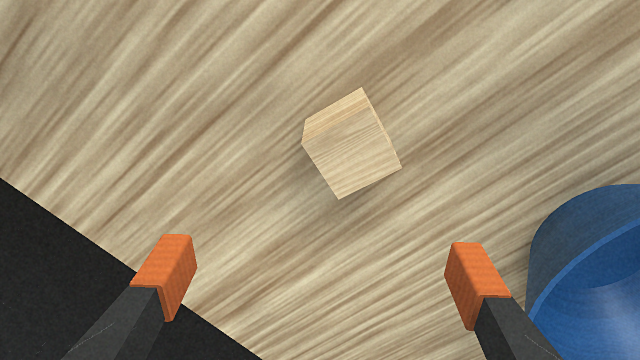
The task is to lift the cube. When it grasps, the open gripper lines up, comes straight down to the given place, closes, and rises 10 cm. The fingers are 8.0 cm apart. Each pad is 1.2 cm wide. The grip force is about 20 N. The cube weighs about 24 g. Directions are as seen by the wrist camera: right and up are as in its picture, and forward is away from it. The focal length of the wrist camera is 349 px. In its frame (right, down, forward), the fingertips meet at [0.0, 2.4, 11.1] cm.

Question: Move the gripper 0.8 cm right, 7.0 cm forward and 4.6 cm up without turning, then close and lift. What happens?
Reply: It's held firmly, and lifts cleanly.

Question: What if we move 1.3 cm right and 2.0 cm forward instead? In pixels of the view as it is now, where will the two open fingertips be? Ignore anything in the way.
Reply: [247, 241] and [461, 247]

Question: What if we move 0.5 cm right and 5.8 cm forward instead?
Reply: [247, 227] and [412, 232]

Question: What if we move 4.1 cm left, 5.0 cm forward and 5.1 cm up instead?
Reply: [145, 119] and [318, 124]

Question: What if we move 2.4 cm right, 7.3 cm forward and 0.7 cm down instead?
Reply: [290, 237] and [442, 241]

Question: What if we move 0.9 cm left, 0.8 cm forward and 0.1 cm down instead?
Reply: [178, 249] and [412, 255]

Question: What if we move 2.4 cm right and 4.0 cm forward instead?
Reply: [282, 232] and [467, 238]

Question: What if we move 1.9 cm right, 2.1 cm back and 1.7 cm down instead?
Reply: [237, 336] and [548, 345]
